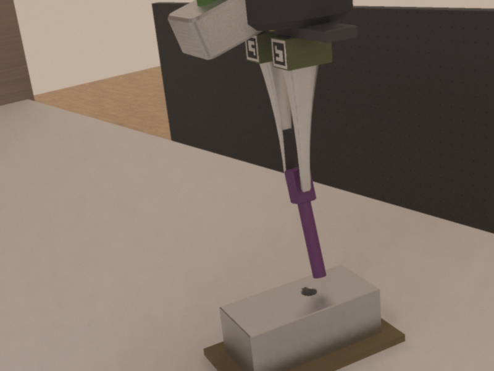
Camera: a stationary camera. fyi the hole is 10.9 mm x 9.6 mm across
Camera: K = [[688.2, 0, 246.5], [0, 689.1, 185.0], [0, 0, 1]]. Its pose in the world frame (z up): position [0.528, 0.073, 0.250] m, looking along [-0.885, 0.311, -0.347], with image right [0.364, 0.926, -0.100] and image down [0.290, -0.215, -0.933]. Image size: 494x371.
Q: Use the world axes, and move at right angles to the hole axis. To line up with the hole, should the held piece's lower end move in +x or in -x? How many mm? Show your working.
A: Move right ≈ -7.3 mm, along [0.42, 0.91, 0.00]
Move away from the camera ≈ -2.4 mm, along [-0.91, 0.42, 0.00]
x: -7.3 × 0.42 + -2.4 × -0.91 = -0.9 mm
=> -x, 0.9 mm
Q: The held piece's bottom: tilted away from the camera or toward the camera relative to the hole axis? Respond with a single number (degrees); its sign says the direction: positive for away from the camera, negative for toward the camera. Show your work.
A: If it were straight, the held piece would be seen about 62° from end-on
It's seen about 77° from end-on
Its tail end leans 77 - 62 = 15° away from the camera, so its bottom points toward the camera
=> -15
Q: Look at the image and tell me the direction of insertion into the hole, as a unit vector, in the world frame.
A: [0.00, 0.00, -1.00]
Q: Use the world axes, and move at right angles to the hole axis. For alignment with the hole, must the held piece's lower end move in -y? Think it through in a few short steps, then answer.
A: Move right ≈ -7.3 mm, along [0.42, 0.91, 0.00]
Move away from the camera ≈ -2.4 mm, along [-0.91, 0.42, 0.00]
y: -7.3 × 0.91 + -2.4 × 0.42 = -7.7 mm
=> Yes
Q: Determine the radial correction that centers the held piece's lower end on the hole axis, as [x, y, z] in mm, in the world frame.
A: [-0.9, -7.6, 0.0]
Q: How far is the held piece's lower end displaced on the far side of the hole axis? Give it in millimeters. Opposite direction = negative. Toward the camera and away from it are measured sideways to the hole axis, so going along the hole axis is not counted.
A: 2.4
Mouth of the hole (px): (309, 291)
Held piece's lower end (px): (319, 276)
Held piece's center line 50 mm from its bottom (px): (302, 197)
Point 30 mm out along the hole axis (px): (305, 248)
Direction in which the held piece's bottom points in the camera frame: [0.21, 0.97, 0.08]
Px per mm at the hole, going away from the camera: 0.8
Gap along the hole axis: 8.9 mm
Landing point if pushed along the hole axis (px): (320, 289)
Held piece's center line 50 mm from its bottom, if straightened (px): (314, 201)
